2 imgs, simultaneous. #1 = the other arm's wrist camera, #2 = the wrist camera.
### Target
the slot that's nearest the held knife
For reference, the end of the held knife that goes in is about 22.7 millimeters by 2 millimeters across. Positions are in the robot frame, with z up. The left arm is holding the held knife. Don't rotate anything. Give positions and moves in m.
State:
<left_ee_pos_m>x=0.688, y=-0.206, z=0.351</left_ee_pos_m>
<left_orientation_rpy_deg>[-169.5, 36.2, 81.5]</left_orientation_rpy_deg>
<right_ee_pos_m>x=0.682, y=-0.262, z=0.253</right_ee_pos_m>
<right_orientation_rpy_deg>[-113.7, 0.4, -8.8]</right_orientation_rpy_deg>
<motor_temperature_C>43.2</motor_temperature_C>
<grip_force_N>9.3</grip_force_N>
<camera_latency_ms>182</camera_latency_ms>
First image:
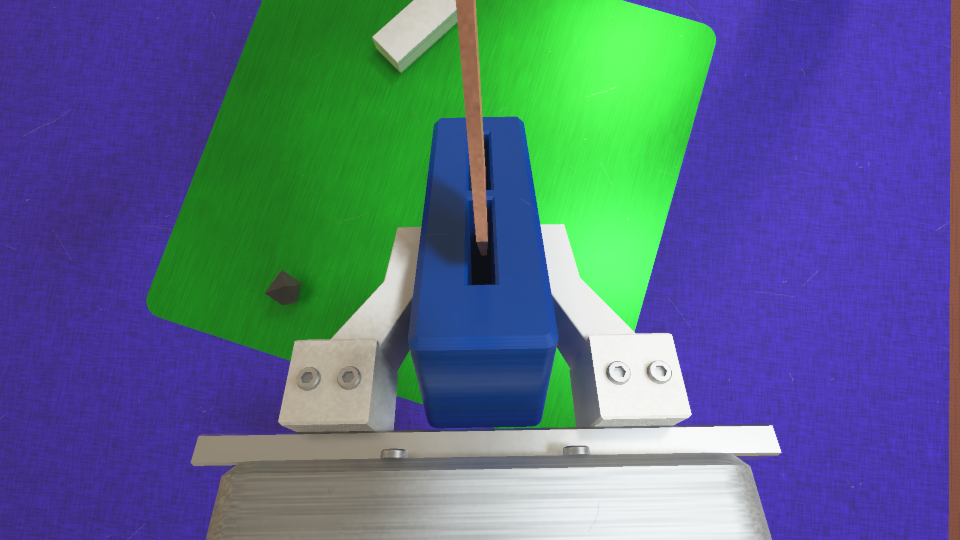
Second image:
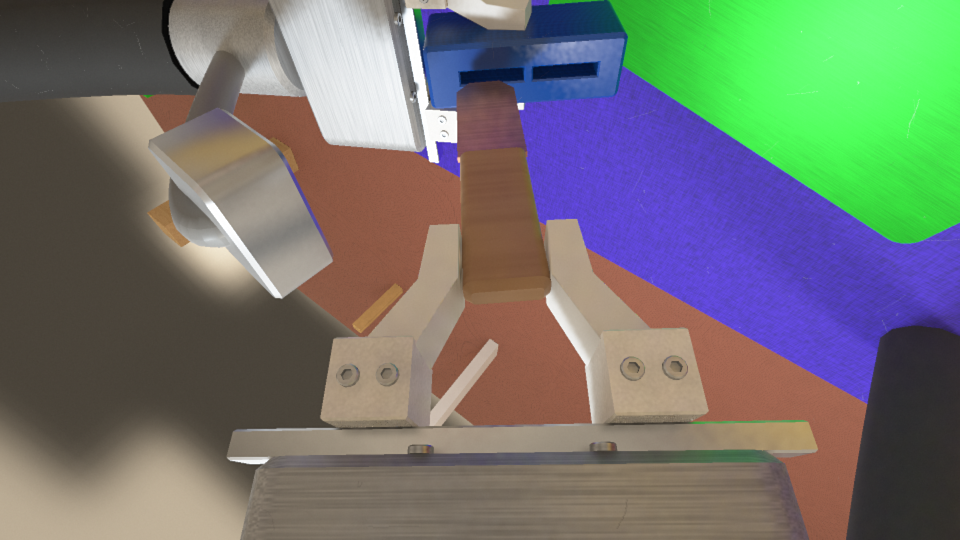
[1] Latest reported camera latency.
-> 182 ms
